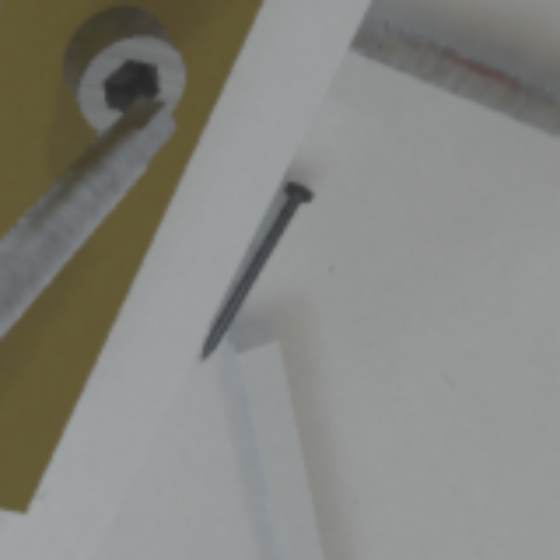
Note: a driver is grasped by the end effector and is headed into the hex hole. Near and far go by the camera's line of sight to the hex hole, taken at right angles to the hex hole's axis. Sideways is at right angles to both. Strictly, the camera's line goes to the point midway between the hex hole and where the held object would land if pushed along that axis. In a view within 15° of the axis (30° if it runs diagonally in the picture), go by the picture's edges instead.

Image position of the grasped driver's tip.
(149, 121)

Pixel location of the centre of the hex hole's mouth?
(131, 87)

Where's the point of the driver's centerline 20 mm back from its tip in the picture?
(89, 187)

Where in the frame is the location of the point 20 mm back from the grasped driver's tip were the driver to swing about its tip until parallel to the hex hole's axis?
(196, 209)

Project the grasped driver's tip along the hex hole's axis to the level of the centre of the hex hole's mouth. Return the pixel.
(130, 87)

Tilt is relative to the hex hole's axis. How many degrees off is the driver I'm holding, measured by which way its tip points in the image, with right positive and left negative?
23°

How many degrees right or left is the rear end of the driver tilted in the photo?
23° left.

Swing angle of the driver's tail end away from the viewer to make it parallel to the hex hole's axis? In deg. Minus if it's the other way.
+21

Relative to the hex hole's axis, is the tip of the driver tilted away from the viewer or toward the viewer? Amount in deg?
21° away

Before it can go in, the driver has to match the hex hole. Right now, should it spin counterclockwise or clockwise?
clockwise

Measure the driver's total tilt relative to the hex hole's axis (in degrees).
31
